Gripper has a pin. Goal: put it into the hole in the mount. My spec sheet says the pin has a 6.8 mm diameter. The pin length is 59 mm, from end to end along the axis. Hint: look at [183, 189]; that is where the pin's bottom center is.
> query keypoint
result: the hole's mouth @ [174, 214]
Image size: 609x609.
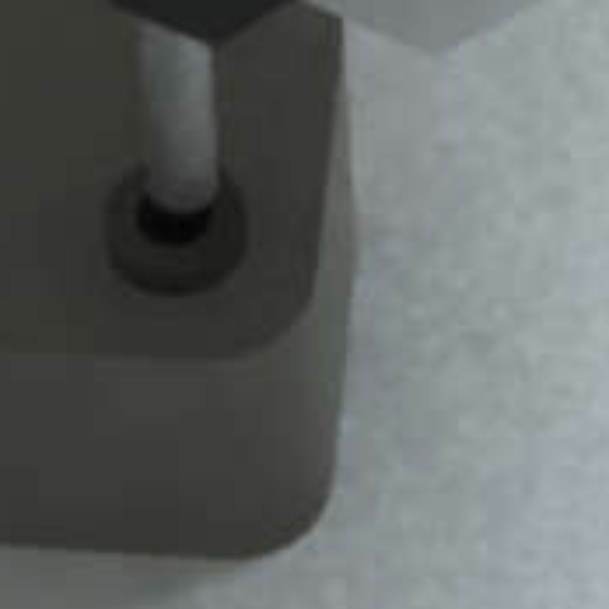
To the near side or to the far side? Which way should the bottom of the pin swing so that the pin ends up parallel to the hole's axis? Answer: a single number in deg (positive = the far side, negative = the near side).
3
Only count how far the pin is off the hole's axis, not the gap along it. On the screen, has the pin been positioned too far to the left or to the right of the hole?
It has been positioned too far to the right.
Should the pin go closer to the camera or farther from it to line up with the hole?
Closer
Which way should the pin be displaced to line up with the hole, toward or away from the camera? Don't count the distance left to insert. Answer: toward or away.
toward
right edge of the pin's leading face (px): [210, 186]
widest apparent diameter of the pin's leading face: 56 px
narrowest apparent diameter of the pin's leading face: 43 px
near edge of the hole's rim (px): [179, 246]
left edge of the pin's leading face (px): [155, 192]
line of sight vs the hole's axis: 35°
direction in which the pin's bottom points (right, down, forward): [-0.01, 0.69, 0.72]
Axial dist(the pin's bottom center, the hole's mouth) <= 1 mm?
yes
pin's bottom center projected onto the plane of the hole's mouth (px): [183, 191]
